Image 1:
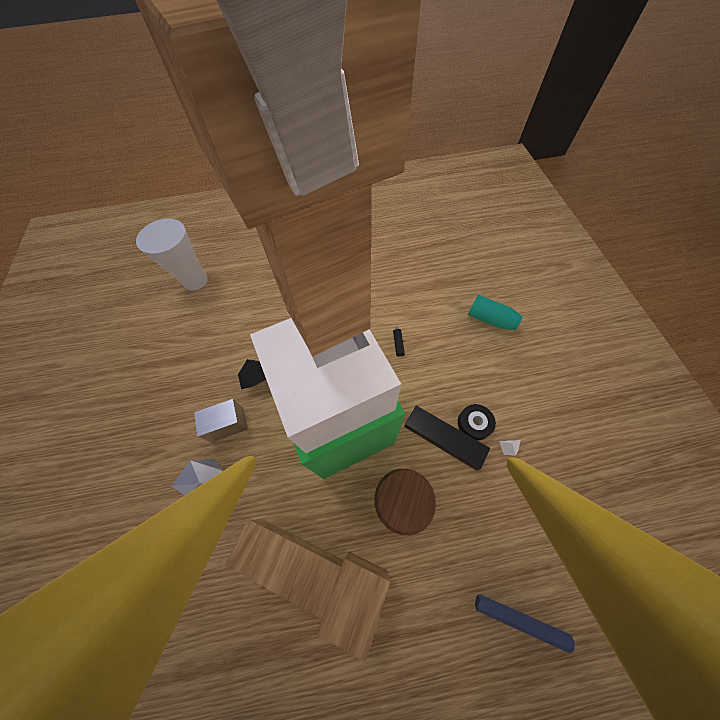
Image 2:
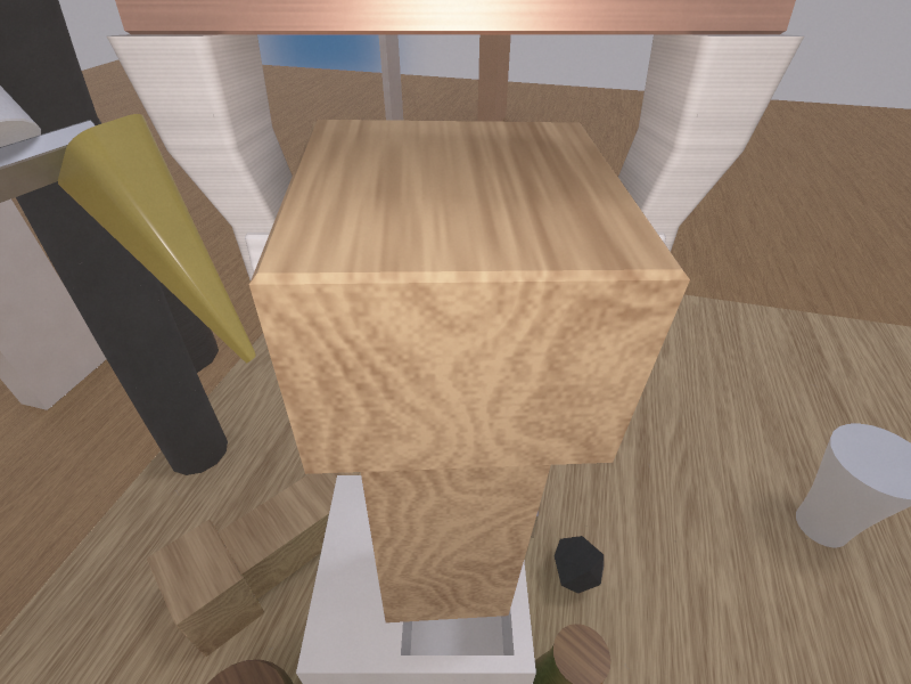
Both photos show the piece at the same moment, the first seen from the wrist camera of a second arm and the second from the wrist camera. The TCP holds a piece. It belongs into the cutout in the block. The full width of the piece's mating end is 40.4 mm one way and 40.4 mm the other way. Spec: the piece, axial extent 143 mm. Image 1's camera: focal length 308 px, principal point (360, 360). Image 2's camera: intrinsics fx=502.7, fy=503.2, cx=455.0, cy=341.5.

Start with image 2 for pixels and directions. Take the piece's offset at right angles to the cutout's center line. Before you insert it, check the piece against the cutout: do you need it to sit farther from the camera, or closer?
Closer

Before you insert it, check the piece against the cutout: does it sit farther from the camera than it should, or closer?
Farther

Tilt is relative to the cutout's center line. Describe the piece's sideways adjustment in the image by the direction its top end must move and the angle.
Left, 2°

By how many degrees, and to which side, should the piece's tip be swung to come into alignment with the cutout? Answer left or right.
2 degrees, right

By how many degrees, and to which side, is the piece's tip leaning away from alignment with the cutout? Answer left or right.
2 degrees, left

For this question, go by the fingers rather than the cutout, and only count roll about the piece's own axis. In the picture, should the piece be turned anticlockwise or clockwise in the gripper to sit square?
clockwise

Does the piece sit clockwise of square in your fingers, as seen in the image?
No

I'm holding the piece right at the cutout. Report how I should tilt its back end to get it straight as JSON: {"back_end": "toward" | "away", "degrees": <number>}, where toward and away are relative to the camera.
{"back_end": "away", "degrees": 2}

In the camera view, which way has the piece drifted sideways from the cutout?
To the left

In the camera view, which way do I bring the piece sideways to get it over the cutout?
To the right

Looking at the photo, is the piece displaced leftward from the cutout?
Yes

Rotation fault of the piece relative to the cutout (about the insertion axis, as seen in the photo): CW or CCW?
CCW

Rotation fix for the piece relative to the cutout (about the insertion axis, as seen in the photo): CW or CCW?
CW
